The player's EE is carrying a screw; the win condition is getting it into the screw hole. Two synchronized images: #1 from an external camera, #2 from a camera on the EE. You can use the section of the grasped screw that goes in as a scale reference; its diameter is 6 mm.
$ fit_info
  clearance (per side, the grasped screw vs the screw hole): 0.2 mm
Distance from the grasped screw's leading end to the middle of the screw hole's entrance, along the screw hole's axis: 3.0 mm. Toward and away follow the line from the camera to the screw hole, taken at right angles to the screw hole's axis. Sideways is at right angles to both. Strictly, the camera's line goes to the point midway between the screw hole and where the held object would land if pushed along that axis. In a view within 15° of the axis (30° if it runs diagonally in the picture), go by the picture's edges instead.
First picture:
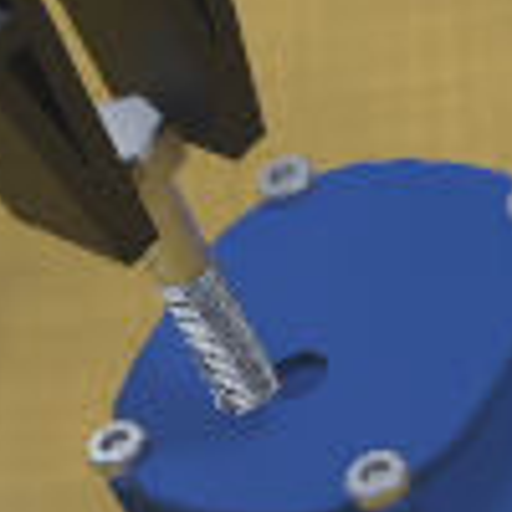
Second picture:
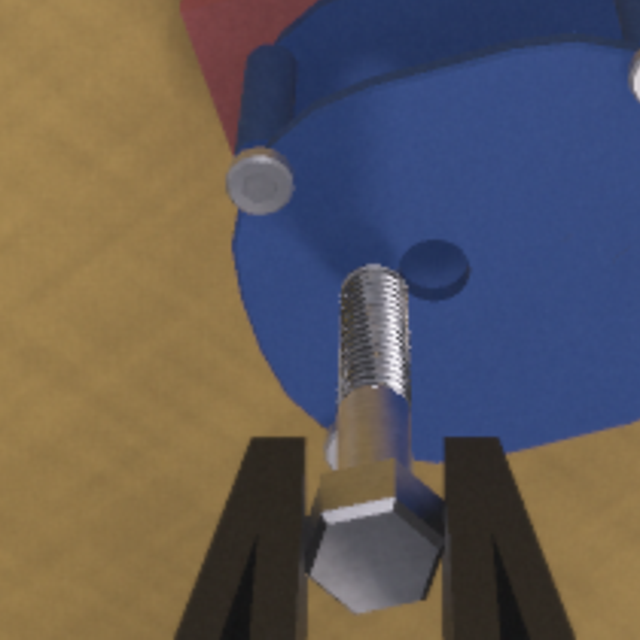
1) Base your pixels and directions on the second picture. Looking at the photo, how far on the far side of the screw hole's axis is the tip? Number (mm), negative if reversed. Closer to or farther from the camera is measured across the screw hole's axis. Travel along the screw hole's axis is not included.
+0.1
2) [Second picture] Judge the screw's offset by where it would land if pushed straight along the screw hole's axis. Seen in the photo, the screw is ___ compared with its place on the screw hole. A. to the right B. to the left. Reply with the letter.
B
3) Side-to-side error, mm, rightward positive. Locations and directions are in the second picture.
-5.3 mm
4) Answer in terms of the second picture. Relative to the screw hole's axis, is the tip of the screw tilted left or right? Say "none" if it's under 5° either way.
none
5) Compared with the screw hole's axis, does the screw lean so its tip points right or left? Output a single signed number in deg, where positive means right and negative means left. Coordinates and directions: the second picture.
0
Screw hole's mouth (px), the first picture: (295, 376)
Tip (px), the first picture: (248, 392)
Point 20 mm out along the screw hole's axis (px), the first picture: (217, 224)
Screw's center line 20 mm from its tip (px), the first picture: (168, 239)
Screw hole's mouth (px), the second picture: (434, 270)
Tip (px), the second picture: (374, 291)
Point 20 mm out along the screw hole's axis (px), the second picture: (441, 415)
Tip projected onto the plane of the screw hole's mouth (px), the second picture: (374, 272)
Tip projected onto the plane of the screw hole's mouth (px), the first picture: (259, 414)
